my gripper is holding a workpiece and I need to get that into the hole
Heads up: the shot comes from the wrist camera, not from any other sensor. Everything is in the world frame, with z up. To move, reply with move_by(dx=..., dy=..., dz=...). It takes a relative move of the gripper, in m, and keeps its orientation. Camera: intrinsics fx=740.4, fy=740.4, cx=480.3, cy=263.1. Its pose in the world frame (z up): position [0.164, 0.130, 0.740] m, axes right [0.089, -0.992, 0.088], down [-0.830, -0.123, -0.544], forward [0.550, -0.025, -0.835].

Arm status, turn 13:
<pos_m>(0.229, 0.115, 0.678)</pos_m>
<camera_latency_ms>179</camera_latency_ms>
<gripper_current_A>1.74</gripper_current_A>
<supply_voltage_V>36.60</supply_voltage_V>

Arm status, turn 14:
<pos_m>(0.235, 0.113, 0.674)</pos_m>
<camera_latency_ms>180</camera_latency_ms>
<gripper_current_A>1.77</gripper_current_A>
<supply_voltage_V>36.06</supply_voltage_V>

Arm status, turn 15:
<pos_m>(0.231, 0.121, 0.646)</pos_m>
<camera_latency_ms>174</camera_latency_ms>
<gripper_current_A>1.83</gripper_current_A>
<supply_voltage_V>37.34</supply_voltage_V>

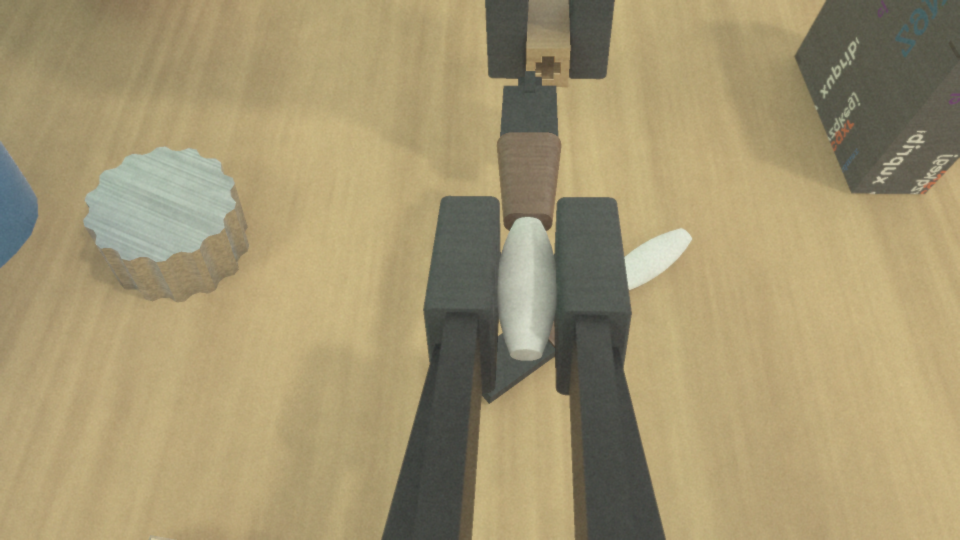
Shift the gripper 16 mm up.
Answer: move_by(dx=0.000, dy=0.000, dz=0.016)
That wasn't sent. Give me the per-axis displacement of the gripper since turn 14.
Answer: (-0.004, 0.008, -0.028)
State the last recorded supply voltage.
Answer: 37.34 V
